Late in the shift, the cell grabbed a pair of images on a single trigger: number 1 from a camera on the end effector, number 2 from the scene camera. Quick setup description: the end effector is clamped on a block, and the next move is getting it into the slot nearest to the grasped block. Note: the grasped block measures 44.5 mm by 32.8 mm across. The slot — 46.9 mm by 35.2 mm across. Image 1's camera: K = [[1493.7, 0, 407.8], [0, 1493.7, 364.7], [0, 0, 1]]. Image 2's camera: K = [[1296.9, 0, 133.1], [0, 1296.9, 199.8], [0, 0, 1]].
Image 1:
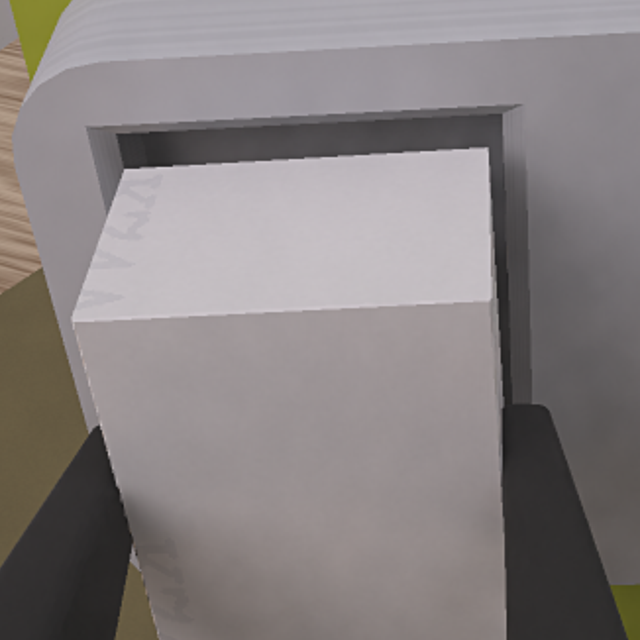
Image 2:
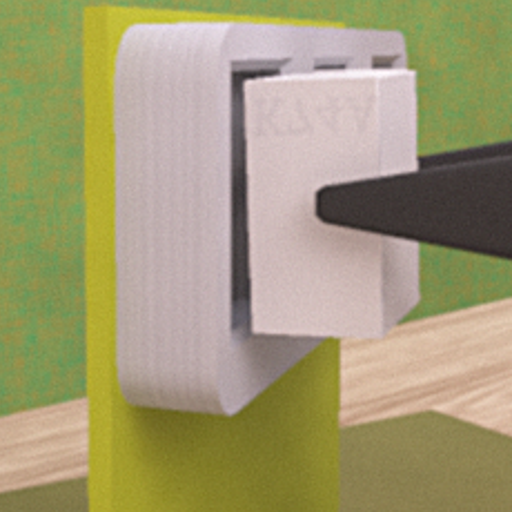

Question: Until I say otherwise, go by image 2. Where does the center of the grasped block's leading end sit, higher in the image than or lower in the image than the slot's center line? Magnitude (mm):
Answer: 0.2 mm lower
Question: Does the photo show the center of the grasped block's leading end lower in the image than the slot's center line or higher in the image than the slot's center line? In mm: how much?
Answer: 0.2 mm lower
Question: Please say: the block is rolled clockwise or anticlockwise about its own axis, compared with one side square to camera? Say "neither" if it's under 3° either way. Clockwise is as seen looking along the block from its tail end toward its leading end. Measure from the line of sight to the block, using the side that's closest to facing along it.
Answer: Anticlockwise
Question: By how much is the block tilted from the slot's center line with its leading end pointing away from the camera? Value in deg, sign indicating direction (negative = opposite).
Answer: 1
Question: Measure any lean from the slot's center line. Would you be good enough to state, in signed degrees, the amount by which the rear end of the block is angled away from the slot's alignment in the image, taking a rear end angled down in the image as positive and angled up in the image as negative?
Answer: -2°
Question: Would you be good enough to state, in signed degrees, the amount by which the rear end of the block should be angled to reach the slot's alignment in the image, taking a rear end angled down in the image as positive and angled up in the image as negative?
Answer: +2°
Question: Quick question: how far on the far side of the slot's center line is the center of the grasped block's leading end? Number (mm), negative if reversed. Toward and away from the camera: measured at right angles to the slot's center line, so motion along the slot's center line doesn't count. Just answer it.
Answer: 0.2
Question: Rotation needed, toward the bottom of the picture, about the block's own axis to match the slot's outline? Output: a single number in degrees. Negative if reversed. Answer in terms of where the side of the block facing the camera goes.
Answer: -1
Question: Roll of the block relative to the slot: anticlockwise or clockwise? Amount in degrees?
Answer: 1° anticlockwise
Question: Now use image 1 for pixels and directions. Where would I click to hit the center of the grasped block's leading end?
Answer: (333, 355)
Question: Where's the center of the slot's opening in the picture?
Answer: (333, 340)
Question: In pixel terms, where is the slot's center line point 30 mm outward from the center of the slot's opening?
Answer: (311, 562)
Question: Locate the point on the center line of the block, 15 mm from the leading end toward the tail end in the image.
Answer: (321, 455)
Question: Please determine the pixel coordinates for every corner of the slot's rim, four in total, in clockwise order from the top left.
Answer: (112, 145), (502, 125), (516, 501), (196, 513)
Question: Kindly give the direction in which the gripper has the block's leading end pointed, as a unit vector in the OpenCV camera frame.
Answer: [0.03, -0.61, 0.79]
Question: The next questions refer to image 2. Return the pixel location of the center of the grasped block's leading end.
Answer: (274, 197)
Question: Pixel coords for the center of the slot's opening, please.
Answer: (263, 195)
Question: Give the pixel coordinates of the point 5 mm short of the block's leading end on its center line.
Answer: (300, 197)
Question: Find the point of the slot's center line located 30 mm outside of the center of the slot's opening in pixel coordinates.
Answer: (425, 201)
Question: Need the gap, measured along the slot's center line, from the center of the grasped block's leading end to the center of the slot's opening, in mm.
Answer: 2.2
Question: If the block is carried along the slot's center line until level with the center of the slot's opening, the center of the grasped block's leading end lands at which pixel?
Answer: (263, 196)
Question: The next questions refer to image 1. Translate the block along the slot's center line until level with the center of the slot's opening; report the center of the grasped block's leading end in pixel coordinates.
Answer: (334, 341)
